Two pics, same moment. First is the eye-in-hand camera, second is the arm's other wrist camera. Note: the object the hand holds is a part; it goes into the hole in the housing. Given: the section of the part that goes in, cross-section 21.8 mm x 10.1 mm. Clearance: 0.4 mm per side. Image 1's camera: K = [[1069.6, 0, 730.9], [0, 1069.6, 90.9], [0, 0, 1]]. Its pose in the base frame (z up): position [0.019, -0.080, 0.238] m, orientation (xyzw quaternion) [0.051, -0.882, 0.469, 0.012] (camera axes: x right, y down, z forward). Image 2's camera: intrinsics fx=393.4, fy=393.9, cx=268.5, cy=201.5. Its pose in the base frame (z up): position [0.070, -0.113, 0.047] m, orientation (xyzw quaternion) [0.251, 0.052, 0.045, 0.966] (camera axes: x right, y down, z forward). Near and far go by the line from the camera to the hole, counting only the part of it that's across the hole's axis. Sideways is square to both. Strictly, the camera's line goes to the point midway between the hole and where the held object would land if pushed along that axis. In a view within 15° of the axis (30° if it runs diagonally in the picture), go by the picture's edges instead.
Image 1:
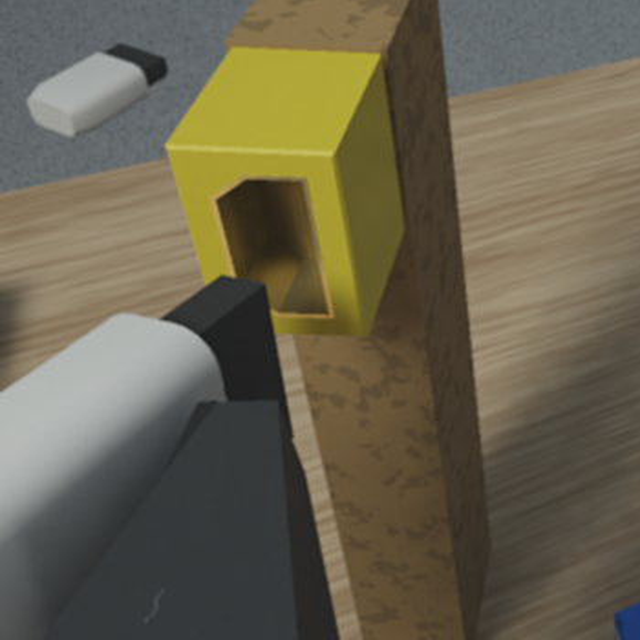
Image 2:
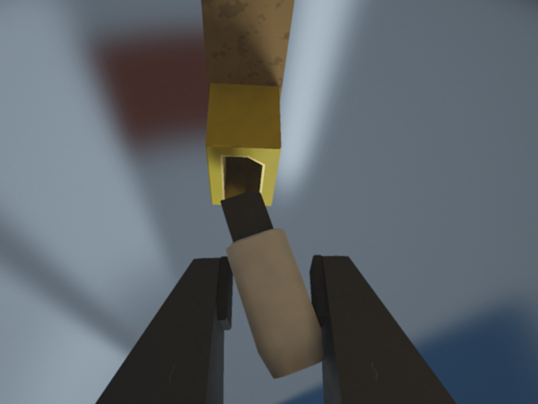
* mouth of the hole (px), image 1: [272, 249]
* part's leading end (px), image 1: [246, 353]
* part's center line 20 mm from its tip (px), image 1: [108, 468]
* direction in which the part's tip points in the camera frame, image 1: [0.30, -0.36, 0.88]
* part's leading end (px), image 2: [242, 207]
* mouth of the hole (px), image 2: [242, 179]
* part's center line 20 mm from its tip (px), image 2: [267, 280]
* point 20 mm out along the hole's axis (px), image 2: [241, 243]
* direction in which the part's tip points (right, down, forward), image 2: [-0.33, -0.90, 0.28]
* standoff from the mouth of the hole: 12.0 mm
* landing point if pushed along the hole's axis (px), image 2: [243, 169]
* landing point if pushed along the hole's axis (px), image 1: [279, 281]
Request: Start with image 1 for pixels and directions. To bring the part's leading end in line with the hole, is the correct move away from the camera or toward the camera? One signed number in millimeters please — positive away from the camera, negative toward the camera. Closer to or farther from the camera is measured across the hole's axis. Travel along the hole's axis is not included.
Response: -5.0
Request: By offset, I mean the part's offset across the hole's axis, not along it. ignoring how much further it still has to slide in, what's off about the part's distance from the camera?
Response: it's too far
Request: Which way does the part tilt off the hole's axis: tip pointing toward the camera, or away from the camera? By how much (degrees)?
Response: 0 degrees
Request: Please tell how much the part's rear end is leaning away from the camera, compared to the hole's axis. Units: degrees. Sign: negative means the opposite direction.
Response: 0
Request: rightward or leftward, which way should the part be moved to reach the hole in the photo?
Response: leftward
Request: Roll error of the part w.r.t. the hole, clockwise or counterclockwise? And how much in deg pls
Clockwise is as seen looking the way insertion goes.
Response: 5 degrees counterclockwise
